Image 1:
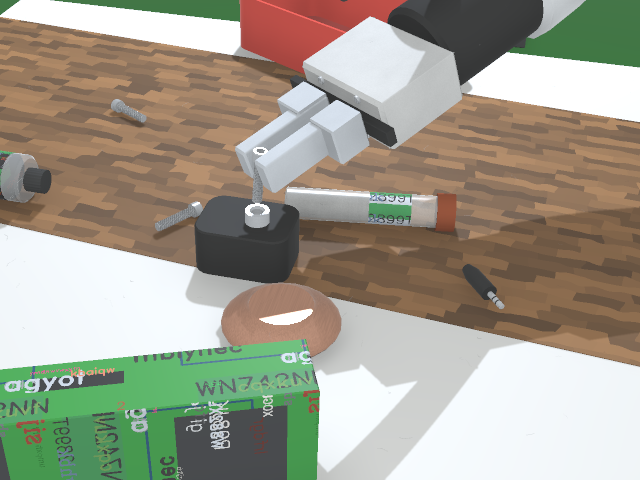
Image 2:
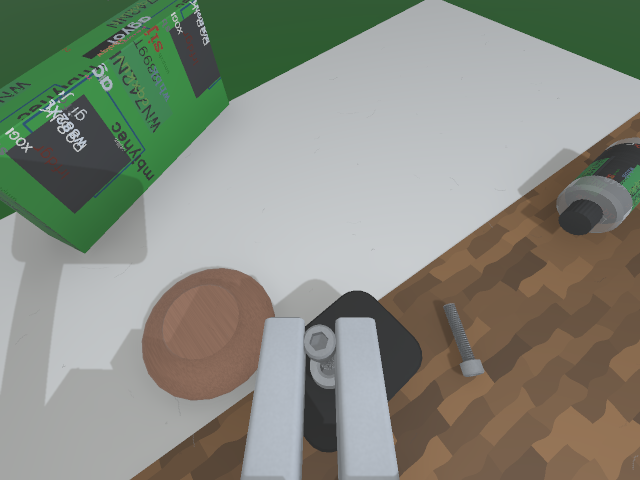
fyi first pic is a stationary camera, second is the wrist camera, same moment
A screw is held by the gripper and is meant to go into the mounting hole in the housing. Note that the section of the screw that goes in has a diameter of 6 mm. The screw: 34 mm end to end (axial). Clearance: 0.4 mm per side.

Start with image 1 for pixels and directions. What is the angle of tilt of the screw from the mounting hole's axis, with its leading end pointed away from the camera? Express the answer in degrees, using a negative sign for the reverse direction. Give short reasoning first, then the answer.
Leading end at x=257, y=200
30 mm back along its center line: x=260, y=156
If it were straight, that would be at x=256, y=155
The difference has a component of 0.7 px nearer to the camera
At about 0.88 px/mm, that's 0.7 / 0.88 = 0.8 mm
Its top leans asin(0.8 / 30) = 2° that way, so its leading end points further from the camera
Answer: 2
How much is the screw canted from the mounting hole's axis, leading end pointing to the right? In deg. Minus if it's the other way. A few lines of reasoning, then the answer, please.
Leading end at x=257, y=200
30 mm back along its center line: x=260, y=156
If it were straight, that would be at x=256, y=155
The difference has a component of 3.6 px to the right
At about 1.77 px/mm, that's 3.6 / 1.77 = 2.0 mm
Its top leans asin(2.0 / 30) = 4° that way, so its leading end points to the left
Answer: -4
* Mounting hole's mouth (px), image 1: x=257, y=210
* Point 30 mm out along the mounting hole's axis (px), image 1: x=256, y=165
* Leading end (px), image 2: x=328, y=361
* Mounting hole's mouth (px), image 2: x=328, y=365
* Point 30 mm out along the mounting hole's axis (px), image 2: x=327, y=345
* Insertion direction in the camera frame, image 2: [0.04, 0.52, 0.85]
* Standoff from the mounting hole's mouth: 6.6 mm
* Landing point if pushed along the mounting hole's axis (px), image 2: x=328, y=365
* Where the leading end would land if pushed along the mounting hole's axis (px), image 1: x=257, y=210
